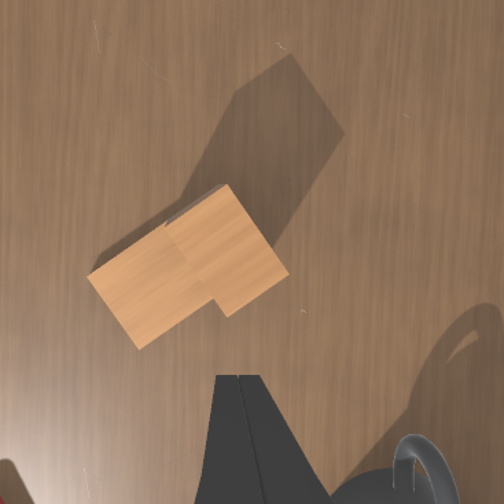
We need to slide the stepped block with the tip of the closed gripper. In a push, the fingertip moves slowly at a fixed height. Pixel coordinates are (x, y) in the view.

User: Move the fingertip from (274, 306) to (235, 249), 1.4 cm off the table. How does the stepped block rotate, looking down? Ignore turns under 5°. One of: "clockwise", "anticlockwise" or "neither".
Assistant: anticlockwise
